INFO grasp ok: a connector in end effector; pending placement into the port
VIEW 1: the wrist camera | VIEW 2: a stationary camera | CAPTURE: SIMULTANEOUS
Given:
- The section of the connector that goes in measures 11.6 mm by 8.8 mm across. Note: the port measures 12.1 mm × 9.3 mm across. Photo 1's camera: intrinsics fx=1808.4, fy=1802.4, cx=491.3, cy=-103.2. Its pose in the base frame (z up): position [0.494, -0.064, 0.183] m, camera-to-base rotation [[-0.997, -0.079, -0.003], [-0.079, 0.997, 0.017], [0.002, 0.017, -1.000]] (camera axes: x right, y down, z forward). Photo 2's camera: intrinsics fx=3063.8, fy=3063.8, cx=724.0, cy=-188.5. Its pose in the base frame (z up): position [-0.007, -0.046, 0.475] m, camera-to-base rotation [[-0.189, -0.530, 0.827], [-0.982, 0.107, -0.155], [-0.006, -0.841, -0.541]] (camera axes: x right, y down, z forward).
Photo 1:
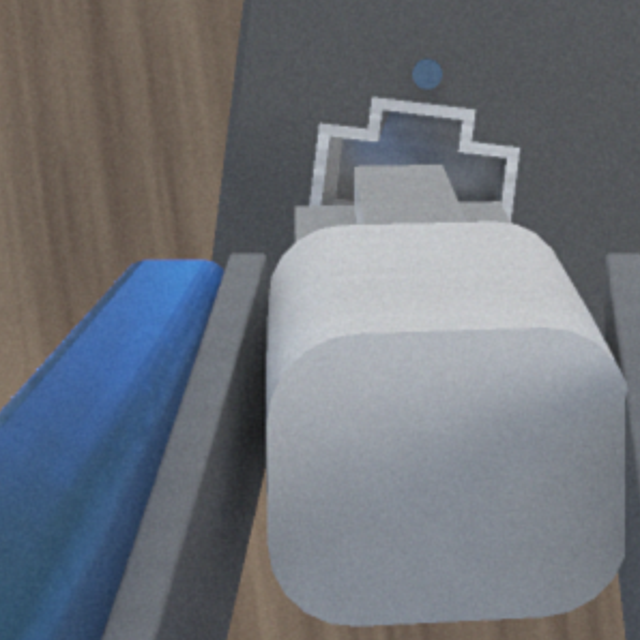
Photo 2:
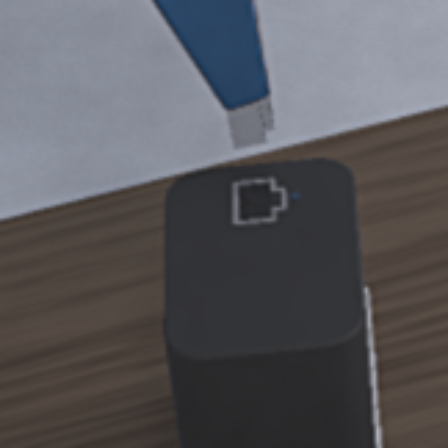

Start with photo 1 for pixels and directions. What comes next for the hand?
Tilt the connector's tail end 6.5 deg to the left and 2.3 deg toward the top of the picture, pivoting on its leading end. Twist it 7.1 deg clockwise, as seen from its tail end. Then slide it straight in.
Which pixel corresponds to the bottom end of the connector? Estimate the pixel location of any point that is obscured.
[397, 260]
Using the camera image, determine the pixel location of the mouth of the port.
[412, 198]
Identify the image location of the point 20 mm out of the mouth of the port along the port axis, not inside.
[397, 263]
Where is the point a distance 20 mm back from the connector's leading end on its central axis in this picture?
[425, 371]
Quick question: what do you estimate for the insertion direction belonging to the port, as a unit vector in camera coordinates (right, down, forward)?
[0.00, -0.02, 1.00]
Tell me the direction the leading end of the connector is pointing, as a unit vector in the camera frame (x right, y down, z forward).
[-0.11, -0.06, 0.99]
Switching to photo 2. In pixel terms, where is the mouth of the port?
[254, 201]
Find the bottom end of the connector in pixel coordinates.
[246, 127]
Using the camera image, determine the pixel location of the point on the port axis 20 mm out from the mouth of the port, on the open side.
[245, 126]
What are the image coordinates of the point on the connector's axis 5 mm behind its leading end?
[243, 110]
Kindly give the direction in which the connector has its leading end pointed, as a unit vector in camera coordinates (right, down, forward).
[0.01, 0.77, 0.64]
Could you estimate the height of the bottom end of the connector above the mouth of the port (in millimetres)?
19.7
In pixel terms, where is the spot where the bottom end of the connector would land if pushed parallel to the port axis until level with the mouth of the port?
[254, 201]
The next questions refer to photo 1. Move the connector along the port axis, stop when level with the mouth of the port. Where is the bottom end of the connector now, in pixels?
[412, 196]
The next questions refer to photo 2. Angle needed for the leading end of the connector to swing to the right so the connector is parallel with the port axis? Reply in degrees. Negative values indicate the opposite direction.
-1.8
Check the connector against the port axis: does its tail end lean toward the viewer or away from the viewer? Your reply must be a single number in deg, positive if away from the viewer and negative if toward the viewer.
-6.6
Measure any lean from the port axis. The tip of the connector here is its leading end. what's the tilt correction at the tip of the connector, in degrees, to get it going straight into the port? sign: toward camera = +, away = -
+6.6°
